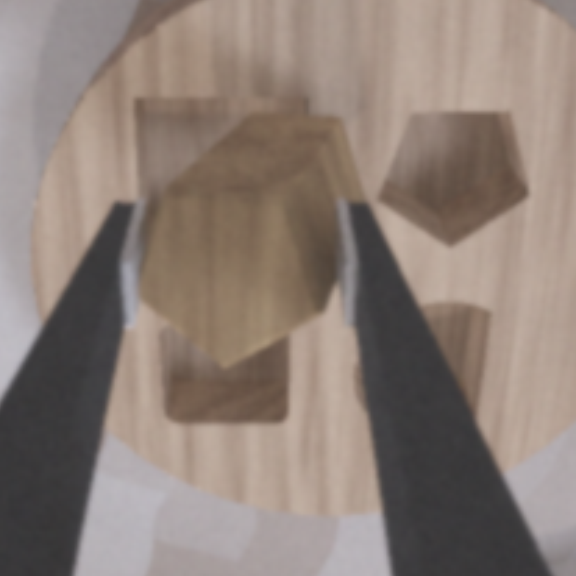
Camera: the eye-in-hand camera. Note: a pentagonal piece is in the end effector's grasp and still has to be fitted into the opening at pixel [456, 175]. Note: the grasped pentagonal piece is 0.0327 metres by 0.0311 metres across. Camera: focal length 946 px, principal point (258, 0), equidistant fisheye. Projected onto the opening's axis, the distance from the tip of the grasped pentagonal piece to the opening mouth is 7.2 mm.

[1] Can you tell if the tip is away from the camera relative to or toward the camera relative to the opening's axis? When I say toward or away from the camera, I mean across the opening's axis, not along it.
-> Toward
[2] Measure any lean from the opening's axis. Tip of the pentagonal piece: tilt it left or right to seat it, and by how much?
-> Left by 9°
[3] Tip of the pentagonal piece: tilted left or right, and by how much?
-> Right by 9°
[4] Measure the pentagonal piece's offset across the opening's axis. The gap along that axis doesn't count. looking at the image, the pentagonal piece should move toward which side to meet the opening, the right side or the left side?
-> the right side
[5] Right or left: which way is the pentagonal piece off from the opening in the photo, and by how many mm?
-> Left, 35.6 mm
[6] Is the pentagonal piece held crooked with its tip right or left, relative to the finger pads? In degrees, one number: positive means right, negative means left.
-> 12
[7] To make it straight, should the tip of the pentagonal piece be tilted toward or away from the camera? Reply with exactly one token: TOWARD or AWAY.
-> TOWARD
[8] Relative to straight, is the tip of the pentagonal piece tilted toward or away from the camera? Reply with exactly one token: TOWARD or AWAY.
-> AWAY
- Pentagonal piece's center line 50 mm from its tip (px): (246, 243)
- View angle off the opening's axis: 27°
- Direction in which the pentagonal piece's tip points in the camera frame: [0.21, -0.07, 0.97]
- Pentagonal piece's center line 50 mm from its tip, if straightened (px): (306, 288)
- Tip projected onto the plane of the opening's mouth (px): (295, 160)
